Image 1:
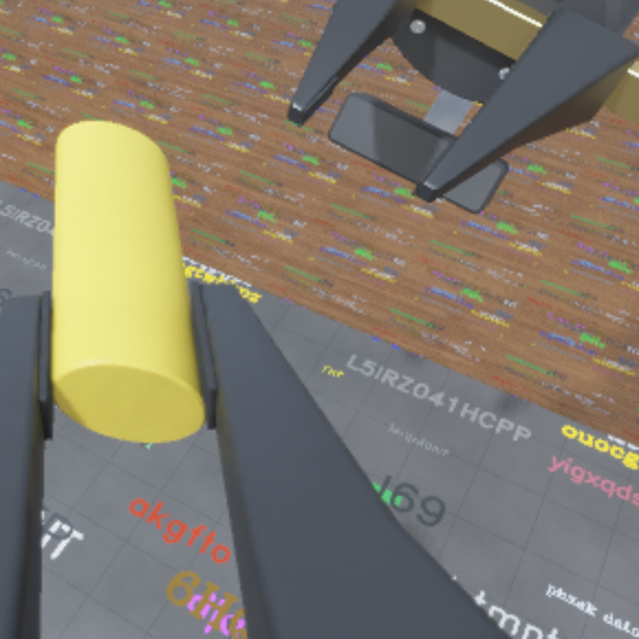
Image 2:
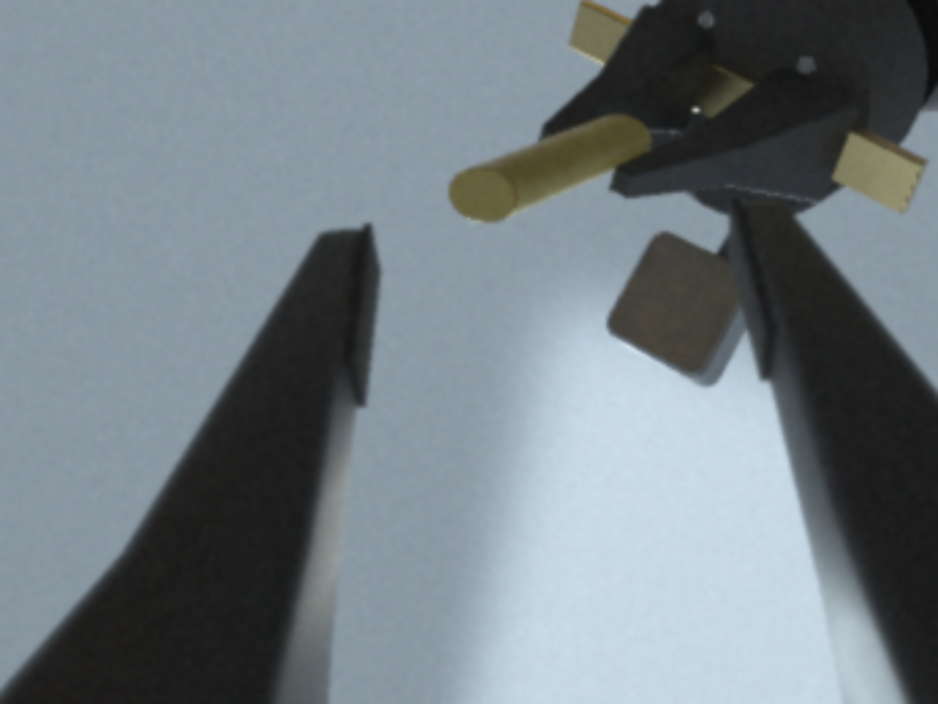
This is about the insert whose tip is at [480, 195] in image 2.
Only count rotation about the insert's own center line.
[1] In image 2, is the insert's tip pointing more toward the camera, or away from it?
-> Toward
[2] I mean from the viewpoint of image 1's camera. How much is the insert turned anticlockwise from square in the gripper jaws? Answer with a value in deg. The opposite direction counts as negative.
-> -29.9
